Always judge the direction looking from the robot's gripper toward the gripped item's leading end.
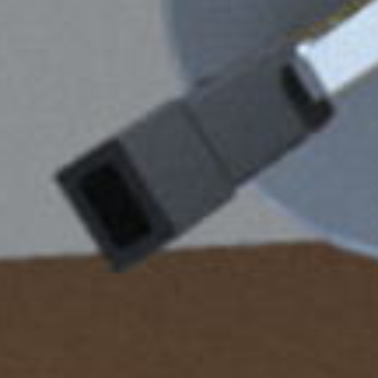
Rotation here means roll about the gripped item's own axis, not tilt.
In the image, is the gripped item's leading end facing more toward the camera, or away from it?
Toward

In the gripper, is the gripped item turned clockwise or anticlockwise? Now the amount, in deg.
0°
